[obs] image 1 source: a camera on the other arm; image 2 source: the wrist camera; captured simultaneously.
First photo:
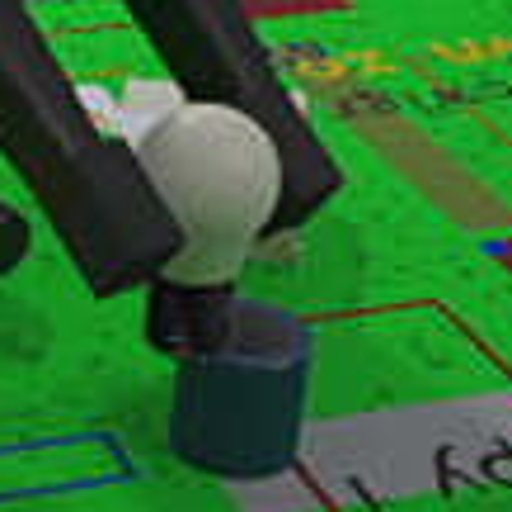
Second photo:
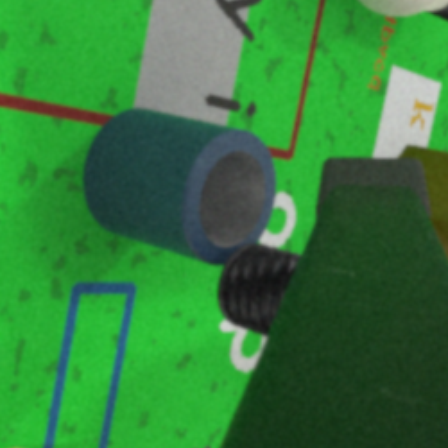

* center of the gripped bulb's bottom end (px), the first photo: (184, 340)
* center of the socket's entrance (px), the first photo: (246, 331)
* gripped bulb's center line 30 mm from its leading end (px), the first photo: (207, 141)
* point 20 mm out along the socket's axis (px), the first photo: (262, 205)
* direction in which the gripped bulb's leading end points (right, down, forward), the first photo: [0.00, 0.89, 0.46]
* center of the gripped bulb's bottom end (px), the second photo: (245, 283)
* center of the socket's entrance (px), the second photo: (233, 199)
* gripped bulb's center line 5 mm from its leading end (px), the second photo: (272, 292)
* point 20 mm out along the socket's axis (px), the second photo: (356, 232)
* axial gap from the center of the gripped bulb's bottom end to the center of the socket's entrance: 2.2 mm
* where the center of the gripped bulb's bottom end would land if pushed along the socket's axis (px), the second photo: (233, 279)
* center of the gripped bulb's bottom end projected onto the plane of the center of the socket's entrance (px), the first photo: (183, 353)
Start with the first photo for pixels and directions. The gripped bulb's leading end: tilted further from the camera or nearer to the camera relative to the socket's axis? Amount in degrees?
nearer, 2°
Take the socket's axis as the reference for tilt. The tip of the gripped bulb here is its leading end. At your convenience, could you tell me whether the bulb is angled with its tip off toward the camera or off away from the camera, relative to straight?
Toward
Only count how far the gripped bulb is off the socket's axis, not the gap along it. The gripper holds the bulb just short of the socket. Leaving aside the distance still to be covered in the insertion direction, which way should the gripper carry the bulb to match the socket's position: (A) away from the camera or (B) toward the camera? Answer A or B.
A
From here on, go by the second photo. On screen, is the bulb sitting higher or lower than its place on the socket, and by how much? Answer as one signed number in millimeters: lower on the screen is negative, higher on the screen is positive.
-10.5 mm
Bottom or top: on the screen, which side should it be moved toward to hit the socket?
top
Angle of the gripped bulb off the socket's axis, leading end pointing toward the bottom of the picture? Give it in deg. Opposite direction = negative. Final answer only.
1
